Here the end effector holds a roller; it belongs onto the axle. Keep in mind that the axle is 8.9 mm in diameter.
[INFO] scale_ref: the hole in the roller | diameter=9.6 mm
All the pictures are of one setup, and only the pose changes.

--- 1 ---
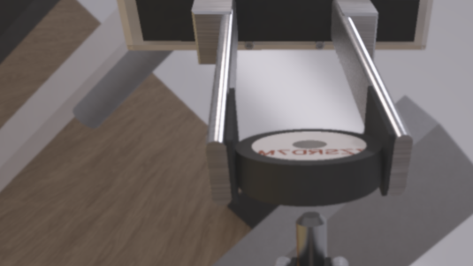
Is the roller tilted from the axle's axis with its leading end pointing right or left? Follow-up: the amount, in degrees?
0 deg
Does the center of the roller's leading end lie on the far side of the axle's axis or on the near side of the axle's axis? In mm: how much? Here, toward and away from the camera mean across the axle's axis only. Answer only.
0 mm

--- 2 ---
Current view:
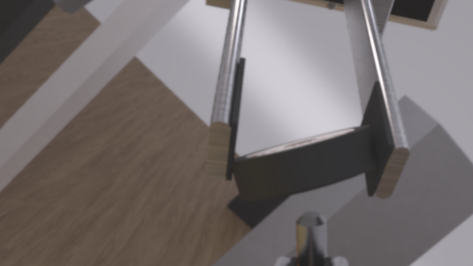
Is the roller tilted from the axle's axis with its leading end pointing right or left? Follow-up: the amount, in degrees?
14 deg right
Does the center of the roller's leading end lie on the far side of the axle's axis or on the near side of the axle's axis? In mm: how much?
0 mm

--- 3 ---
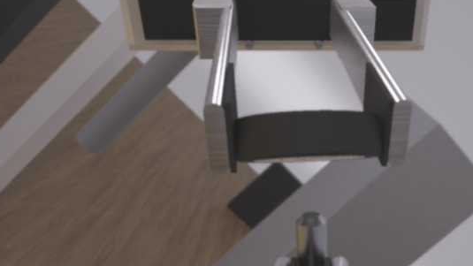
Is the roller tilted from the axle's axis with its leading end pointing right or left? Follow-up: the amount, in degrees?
1 deg right
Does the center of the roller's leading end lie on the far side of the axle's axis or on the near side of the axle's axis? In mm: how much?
0 mm

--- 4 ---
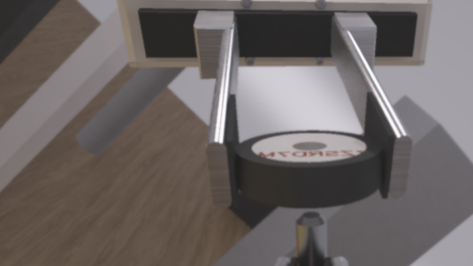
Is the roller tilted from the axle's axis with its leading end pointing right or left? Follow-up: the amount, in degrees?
0 deg
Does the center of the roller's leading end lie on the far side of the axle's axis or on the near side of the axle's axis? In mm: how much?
0 mm

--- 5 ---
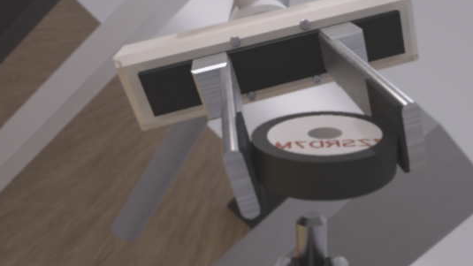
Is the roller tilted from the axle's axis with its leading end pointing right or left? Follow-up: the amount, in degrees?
1 deg right
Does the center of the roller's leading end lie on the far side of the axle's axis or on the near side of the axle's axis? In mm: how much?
1 mm to the far side

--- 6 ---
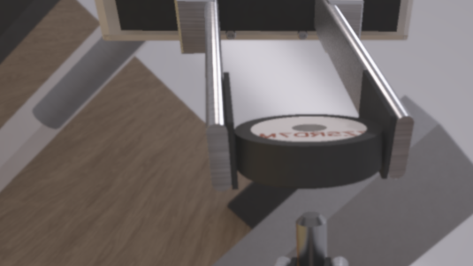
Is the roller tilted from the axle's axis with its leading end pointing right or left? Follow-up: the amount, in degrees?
0 deg
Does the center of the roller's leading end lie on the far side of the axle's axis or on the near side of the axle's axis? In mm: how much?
0 mm

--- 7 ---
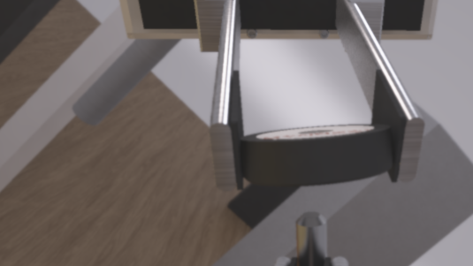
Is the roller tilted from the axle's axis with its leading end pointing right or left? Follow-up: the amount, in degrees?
4 deg right
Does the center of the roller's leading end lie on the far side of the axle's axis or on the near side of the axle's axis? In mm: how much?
5 mm to the near side

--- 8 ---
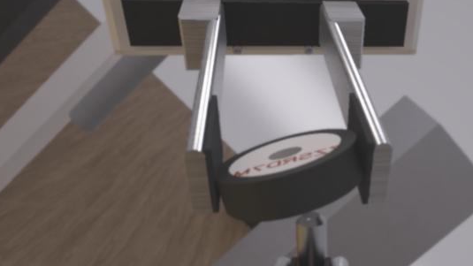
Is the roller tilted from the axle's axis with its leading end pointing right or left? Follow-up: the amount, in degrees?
14 deg right
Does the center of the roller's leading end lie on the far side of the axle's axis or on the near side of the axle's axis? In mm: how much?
1 mm to the near side
